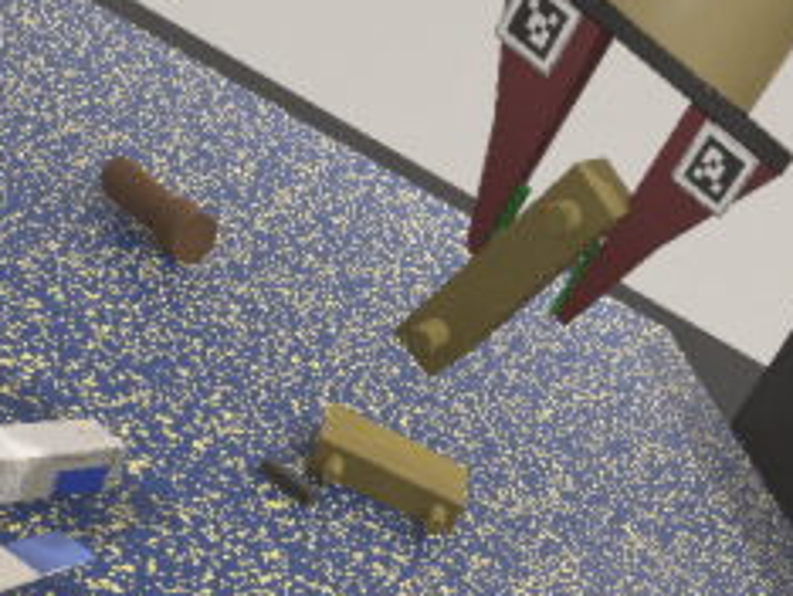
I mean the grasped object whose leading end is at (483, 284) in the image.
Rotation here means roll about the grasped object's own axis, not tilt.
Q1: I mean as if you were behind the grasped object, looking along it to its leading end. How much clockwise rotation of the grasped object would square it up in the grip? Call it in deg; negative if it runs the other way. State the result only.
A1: 16
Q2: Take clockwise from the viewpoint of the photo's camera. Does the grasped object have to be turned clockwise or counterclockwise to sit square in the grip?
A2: counterclockwise
